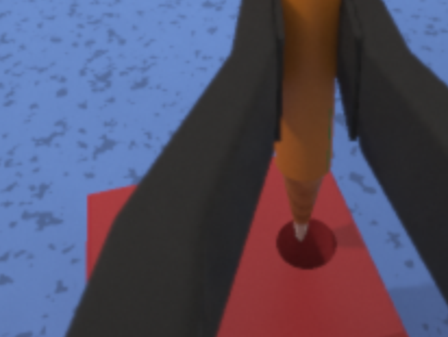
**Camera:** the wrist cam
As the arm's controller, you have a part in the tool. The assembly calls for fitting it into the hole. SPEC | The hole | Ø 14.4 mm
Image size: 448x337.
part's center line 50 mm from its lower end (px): (308, 46)
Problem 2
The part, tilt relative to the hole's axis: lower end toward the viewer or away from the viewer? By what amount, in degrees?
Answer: toward, 2°
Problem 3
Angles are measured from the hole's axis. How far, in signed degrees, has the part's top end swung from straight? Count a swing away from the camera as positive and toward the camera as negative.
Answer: +2°
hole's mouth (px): (306, 242)
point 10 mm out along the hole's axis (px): (306, 207)
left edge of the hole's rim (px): (276, 241)
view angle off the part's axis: 46°
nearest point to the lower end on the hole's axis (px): (306, 238)
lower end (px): (300, 237)
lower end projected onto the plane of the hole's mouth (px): (300, 241)
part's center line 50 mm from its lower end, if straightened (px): (302, 51)
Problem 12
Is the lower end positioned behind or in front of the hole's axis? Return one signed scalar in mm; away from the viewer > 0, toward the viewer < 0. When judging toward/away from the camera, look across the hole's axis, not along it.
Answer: 0.2
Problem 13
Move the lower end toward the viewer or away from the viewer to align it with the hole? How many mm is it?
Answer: toward, 0.2 mm
